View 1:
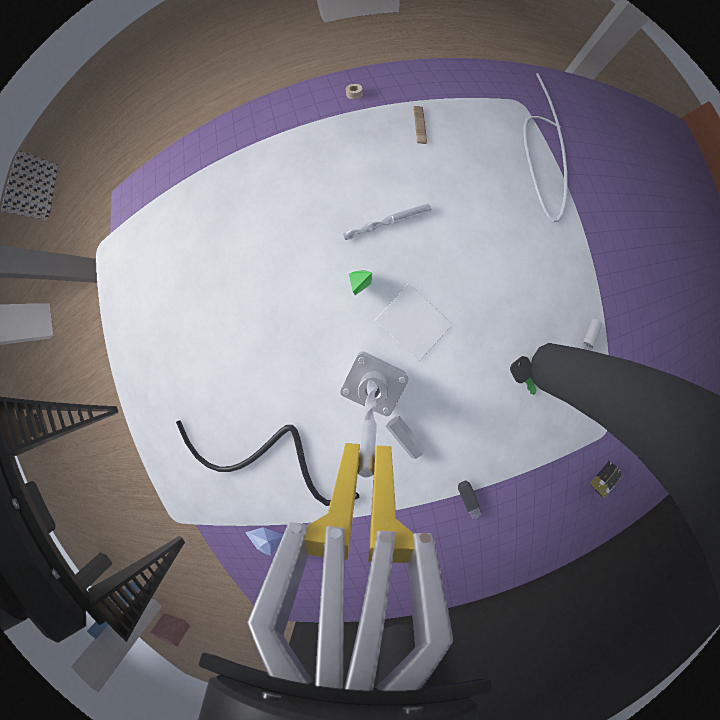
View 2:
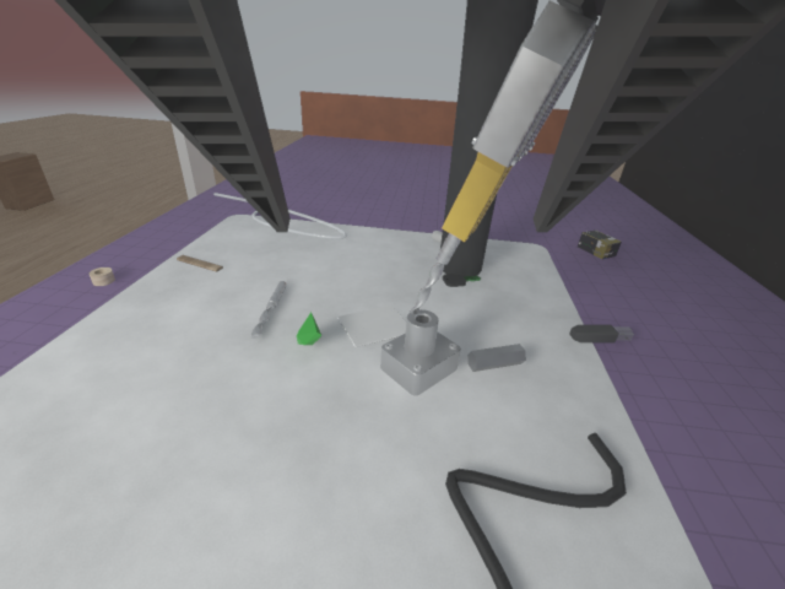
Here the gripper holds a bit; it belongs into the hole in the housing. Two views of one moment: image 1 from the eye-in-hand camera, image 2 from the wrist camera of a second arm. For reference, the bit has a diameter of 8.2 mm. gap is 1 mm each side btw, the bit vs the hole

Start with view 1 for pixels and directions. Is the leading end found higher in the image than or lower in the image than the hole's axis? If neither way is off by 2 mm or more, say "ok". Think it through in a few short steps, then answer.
Leading end at (372, 383), hole at (373, 391)
Gap along the axis ≈ 3.0 mm
Pushed straight in, it lands at (372, 382)
Its miss has a component of 9.2 px toward the top of the picture
Scale that way ≈ 1.29 px/mm
Offset = 9.2 / 1.29 = 7.1 mm
=> Higher
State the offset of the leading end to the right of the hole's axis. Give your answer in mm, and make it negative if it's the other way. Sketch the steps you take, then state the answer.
Leading end at (372, 383), hole at (373, 391)
Gap along the axis ≈ 3.0 mm
Pushed straight in, it lands at (372, 382)
Its miss has a component of 0.1 px to the left
Scale that way ≈ 1.33 px/mm
Offset = 0.1 / 1.33 = 0.1 mm
=> -0.1
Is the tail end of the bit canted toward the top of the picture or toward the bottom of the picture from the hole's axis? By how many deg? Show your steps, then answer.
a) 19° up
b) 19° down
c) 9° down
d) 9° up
Leading end at (372, 383)
50 mm back along its center line: (369, 427)
If it were straight, that would be at (370, 402)
The difference has a component of 26.6 px toward the bottom of the picture
At about 1.63 px/mm, that's 26.6 / 1.63 = 16.3 mm
Its tail end leans asin(16.3 / 50) = 19° that way, so its leading end points toward the top of the picture
=> b
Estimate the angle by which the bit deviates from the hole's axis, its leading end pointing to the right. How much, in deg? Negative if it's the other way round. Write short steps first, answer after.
Leading end at (372, 383)
50 mm back along its center line: (369, 427)
If it were straight, that would be at (370, 402)
The difference has a component of 1.0 px to the left
At about 1.74 px/mm, that's 1.0 / 1.74 = 0.6 mm
Its tail end leans asin(0.6 / 50) = 1° that way, so its leading end points to the right
=> 1
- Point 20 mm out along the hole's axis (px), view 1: (372, 399)
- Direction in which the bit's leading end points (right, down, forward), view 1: [0.08, -0.45, 0.89]
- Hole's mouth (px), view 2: (422, 318)
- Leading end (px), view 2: (413, 312)
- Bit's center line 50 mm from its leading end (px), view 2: (443, 257)
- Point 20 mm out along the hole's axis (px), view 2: (425, 294)
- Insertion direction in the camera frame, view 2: [-0.05, 0.85, 0.52]
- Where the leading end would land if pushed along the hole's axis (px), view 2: (413, 315)
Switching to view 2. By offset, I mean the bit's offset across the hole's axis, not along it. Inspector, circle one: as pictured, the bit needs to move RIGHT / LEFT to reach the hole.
Right
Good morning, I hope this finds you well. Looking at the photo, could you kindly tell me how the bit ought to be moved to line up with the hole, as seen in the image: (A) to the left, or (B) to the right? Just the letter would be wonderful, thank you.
B
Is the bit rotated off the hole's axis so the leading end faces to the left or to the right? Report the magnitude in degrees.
Left, 18°
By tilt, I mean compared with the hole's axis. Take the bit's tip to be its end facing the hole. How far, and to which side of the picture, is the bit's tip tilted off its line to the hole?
18° to the left
